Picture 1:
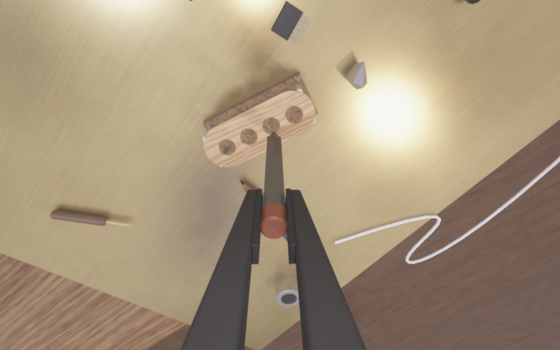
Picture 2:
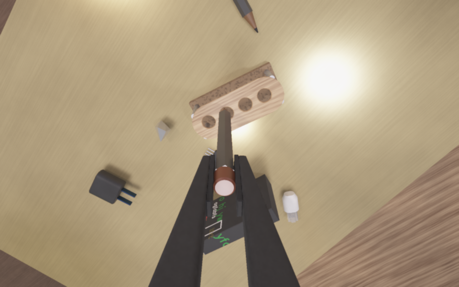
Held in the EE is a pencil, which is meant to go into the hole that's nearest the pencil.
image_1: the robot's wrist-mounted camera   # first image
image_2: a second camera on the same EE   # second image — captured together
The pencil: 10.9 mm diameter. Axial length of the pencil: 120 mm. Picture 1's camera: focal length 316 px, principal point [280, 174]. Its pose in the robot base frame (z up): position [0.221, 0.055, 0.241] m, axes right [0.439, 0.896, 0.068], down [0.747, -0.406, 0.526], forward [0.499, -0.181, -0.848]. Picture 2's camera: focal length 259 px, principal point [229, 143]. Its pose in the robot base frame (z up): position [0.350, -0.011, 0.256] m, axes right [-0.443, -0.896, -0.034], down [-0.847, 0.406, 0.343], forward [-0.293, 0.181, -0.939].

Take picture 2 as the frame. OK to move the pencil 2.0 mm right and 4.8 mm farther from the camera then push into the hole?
Yes. It's already straight, so go ahead.
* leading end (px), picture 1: [273, 132]
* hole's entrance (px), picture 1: [271, 126]
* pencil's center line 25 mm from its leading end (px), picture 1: [273, 144]
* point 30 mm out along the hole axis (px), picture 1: [270, 140]
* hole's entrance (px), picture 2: [226, 113]
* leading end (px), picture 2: [224, 108]
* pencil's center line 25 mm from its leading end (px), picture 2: [224, 118]
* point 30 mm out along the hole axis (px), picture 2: [227, 126]
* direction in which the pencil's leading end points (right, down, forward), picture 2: [-0.02, -0.44, 0.90]
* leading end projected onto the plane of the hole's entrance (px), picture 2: [224, 108]
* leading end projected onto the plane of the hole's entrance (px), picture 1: [273, 132]
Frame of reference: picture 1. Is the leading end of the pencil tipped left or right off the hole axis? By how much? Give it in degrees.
0°
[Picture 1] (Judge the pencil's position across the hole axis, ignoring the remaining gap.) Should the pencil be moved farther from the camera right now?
No
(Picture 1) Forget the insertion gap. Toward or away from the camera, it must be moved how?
Toward the camera
